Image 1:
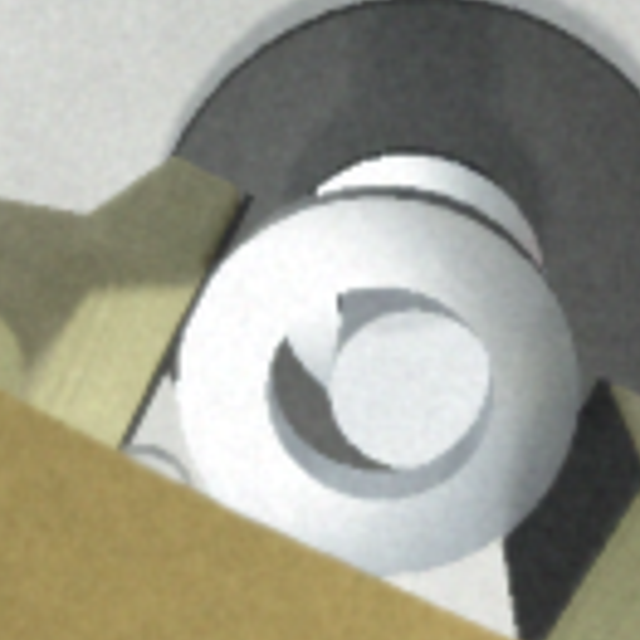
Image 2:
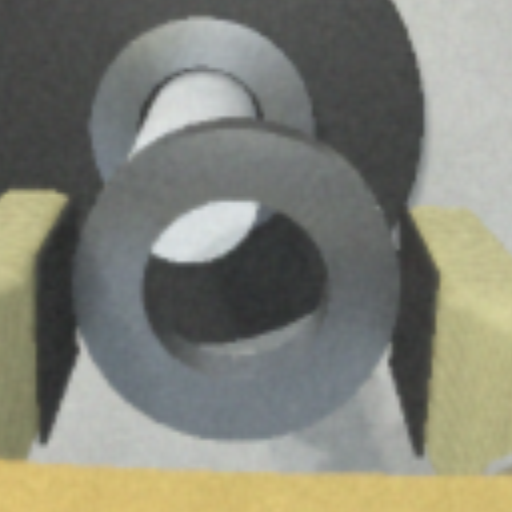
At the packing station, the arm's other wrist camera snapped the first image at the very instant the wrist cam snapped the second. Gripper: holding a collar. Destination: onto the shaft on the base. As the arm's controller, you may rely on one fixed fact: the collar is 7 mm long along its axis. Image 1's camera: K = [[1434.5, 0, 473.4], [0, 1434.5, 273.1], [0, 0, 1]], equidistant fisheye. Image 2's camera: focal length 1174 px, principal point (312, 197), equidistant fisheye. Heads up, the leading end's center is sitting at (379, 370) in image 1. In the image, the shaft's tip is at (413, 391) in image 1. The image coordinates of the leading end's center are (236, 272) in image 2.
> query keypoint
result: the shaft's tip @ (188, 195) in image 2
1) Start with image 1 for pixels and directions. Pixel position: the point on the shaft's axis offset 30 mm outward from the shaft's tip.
(417, 502)

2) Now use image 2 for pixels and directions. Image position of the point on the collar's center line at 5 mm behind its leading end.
(236, 286)

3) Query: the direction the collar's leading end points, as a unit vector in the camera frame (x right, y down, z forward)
[-0.05, -0.25, 0.97]

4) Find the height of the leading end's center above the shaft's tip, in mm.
15.6 mm

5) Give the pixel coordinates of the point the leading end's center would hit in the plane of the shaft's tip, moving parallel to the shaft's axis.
(237, 234)

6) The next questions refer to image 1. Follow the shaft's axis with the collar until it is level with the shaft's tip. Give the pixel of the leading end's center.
(381, 324)

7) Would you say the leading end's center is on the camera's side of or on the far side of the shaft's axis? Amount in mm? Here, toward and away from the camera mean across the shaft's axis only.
Camera's side, 7.5 mm

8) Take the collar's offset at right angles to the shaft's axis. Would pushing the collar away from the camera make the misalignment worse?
No

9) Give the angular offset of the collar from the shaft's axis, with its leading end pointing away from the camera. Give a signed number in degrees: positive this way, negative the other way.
0
